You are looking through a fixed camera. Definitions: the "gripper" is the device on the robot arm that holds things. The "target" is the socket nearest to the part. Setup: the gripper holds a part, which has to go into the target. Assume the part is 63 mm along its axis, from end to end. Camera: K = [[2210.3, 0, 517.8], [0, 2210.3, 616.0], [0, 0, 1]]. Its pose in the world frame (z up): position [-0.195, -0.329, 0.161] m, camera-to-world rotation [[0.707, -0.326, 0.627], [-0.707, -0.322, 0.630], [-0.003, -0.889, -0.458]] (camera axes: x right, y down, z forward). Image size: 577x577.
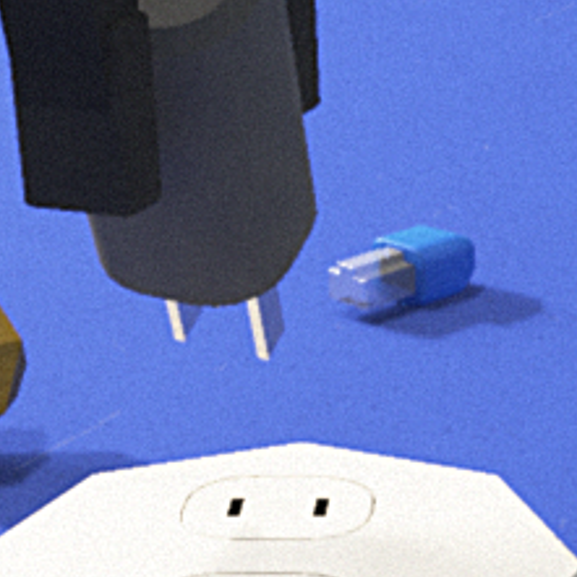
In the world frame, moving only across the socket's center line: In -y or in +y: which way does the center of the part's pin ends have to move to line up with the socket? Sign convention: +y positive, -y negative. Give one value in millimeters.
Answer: -0.2

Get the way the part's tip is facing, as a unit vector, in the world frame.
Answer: [0.34, 0.28, -0.90]

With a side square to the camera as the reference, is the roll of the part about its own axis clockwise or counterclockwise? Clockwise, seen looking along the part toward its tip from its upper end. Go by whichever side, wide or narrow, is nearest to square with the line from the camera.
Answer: clockwise

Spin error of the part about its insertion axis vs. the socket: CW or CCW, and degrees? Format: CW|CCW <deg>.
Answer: CW 19

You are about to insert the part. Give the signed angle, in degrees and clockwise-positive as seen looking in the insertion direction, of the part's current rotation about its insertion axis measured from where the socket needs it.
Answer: +19°

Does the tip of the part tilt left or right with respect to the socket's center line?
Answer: right

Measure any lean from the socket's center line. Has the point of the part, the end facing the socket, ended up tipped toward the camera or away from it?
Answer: Away from it

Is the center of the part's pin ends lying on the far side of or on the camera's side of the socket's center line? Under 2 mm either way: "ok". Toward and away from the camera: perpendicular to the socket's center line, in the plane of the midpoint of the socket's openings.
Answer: camera's side
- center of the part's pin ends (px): (230, 335)
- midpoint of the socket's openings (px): (278, 507)
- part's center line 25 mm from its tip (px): (202, 202)
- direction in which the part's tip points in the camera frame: [0.04, 0.60, 0.80]
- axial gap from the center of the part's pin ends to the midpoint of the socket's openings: 28.5 mm
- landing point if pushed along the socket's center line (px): (243, 519)
